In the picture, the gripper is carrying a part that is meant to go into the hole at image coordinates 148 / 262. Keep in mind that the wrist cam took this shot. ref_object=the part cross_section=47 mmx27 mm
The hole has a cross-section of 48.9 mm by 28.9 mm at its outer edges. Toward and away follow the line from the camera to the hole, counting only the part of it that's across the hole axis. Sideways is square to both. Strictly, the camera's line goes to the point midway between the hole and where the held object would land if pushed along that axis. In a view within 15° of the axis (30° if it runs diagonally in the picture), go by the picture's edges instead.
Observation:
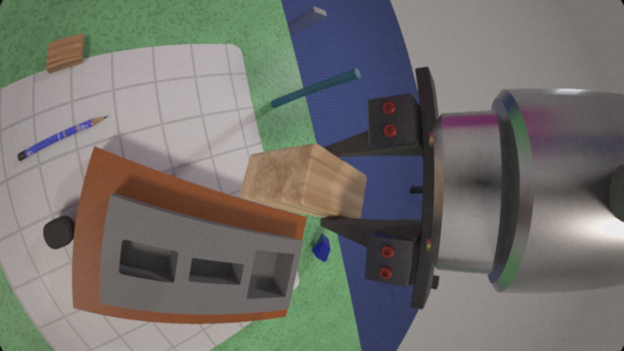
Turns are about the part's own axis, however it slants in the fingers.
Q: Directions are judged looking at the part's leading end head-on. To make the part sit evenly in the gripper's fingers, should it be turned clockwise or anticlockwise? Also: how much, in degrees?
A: 17° clockwise

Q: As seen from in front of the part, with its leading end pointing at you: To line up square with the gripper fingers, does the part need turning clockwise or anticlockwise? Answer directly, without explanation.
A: Clockwise

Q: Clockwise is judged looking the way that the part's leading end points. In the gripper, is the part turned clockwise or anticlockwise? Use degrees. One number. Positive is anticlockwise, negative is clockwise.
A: -17
